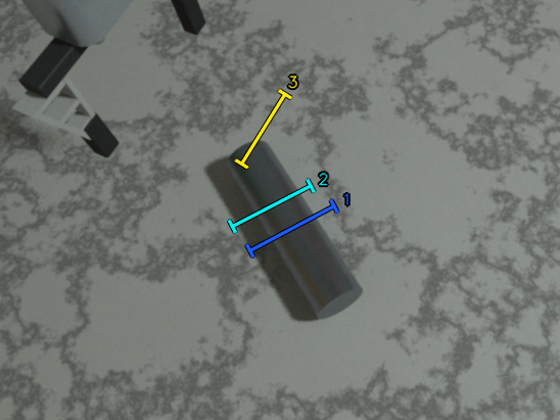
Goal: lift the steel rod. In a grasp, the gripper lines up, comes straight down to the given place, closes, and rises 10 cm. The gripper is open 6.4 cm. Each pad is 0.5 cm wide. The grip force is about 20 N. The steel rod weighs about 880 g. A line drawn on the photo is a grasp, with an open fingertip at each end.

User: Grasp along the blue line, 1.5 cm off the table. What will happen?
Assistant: It's held firmly, and lifts cleanly.
